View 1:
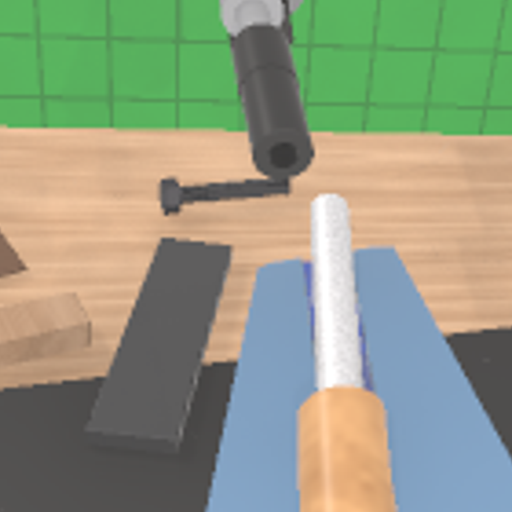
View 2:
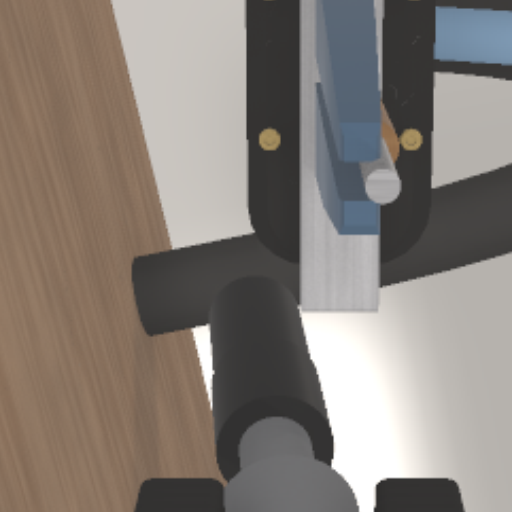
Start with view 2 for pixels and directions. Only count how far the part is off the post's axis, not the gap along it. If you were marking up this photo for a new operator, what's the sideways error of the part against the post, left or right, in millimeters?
Left, 18 mm

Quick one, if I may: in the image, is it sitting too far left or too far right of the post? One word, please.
left

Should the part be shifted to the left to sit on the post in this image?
No

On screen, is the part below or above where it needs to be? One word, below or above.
below

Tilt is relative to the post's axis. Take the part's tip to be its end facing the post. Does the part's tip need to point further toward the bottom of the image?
Yes

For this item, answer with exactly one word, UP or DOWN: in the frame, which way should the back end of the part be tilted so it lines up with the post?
UP

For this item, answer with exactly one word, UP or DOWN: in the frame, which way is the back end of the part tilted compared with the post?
DOWN

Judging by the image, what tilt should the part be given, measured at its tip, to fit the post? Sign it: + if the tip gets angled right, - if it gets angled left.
4.8°

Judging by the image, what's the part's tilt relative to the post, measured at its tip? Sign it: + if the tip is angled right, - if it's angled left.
-4.8°

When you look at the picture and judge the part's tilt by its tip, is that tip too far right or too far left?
The tip is too far left.
